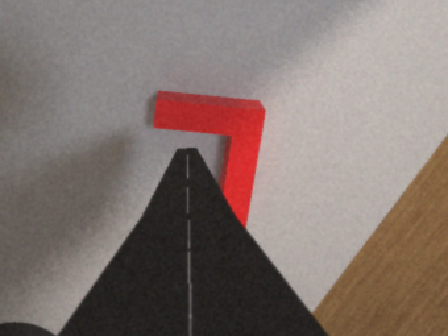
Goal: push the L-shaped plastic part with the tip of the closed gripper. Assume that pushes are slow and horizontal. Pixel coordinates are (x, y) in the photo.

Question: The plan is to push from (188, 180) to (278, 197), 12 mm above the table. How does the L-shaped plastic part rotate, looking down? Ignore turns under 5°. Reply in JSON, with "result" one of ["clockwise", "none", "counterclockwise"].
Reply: {"result": "counterclockwise"}

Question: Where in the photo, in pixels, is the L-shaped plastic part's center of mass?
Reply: (222, 145)

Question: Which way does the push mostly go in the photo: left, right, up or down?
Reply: right
